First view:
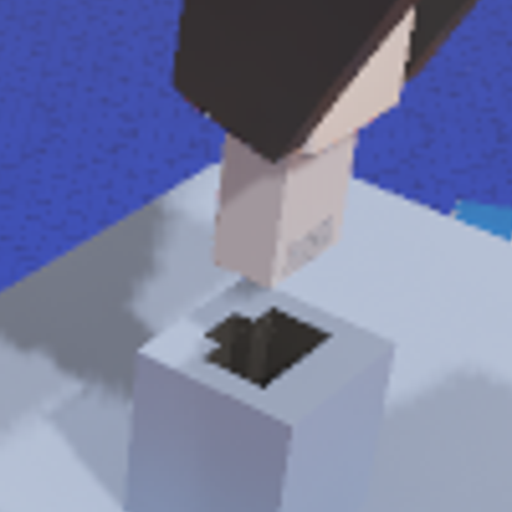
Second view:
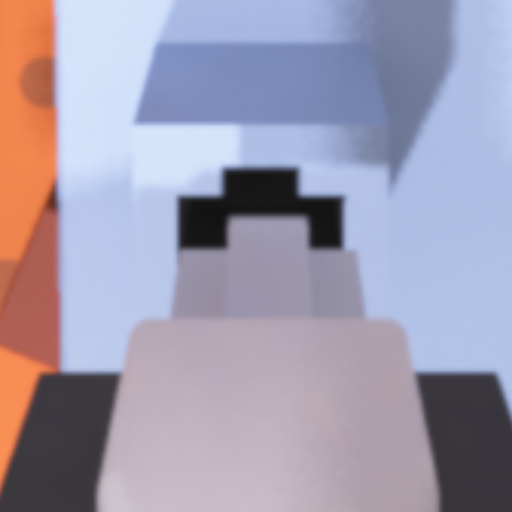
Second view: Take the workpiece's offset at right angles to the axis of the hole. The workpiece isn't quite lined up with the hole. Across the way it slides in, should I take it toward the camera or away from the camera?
away
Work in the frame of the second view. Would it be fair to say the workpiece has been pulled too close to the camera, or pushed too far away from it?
pulled
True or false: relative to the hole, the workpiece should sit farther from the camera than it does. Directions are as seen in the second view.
True
